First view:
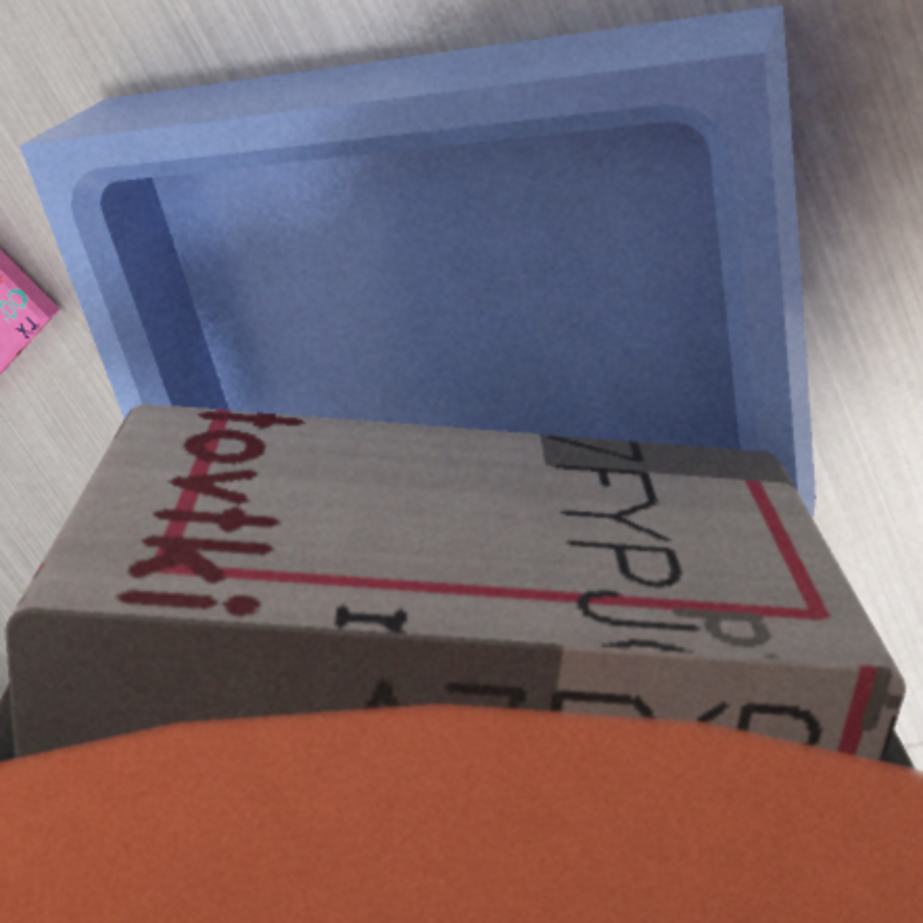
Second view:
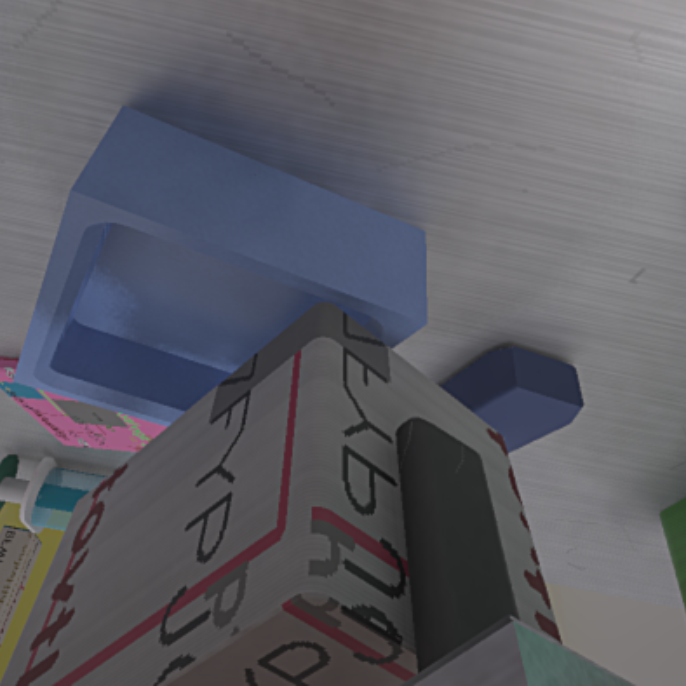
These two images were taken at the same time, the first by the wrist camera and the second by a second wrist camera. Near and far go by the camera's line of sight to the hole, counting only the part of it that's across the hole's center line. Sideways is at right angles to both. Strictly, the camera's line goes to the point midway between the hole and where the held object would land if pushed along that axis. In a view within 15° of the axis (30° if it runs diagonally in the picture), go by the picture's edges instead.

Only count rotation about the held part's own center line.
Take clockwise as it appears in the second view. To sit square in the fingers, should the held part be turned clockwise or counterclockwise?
Counterclockwise

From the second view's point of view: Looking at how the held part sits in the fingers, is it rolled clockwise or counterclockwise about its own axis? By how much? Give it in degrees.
5° clockwise

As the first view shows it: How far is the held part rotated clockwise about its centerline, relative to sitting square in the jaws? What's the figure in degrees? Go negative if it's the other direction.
+5
